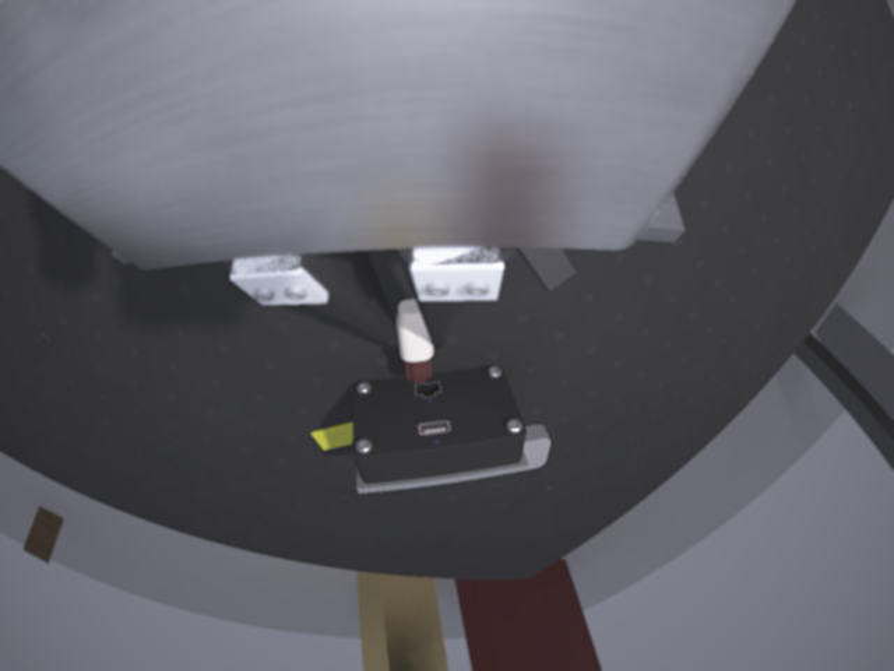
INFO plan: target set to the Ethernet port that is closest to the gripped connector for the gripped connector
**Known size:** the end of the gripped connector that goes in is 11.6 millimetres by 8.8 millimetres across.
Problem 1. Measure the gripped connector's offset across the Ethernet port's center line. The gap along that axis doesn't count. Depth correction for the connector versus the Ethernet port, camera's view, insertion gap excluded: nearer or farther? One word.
farther
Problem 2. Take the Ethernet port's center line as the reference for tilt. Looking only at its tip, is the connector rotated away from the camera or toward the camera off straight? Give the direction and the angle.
Away from the camera, 5°
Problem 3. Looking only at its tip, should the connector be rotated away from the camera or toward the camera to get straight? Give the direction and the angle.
Toward the camera, 5°
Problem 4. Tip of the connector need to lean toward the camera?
Yes
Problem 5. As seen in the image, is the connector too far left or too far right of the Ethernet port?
Too far left
